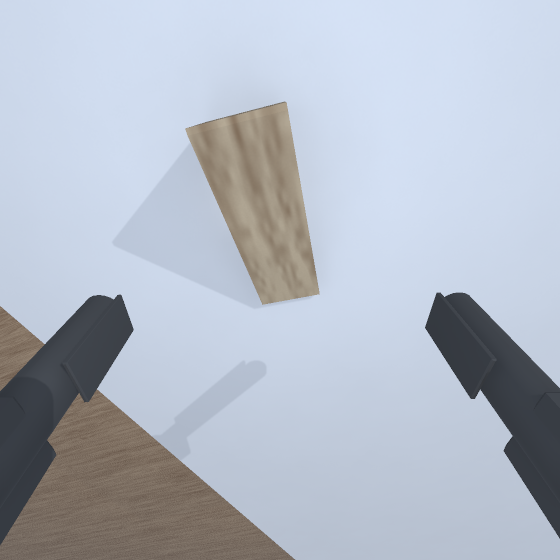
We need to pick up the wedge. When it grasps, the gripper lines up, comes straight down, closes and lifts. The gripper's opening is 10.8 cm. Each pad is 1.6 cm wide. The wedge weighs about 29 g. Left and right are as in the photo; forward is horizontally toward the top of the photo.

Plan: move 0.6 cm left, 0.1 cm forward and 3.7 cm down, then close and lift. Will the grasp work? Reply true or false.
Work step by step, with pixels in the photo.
Open fingertips: (150, 261) and (383, 260)
Their height above the table: 1.0 cm
Way in: clear.
The fingers overlap it by 0.5 cm from their tips.
Width at the pads: 3.2 cm
Once gripped, the pads press on it about 15° from head-on.
Weight: about 29 g
Center of mass: (264, 200), 2.6 cm horizontally from the middle of where it's gripped
The pads can hold that.
Answer: true

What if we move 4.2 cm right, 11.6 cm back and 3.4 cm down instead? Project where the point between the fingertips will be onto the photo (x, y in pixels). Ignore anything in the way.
(342, 416)

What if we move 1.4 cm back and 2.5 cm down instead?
(279, 302)

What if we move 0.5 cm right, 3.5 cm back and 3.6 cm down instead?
(287, 321)

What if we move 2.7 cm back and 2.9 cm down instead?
(279, 319)

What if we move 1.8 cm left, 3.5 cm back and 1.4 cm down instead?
(240, 354)
